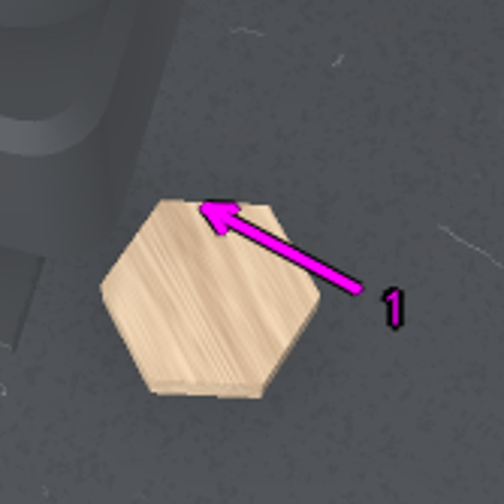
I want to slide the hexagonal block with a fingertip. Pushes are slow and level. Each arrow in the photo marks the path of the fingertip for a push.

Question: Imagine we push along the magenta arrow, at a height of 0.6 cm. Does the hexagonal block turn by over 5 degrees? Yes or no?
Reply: Yes

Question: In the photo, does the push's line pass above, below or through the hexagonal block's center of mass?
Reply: Above it

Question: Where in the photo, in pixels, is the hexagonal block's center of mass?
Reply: (210, 298)

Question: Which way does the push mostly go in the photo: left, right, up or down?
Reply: left

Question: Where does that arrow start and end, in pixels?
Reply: From (357, 289) to (206, 207)
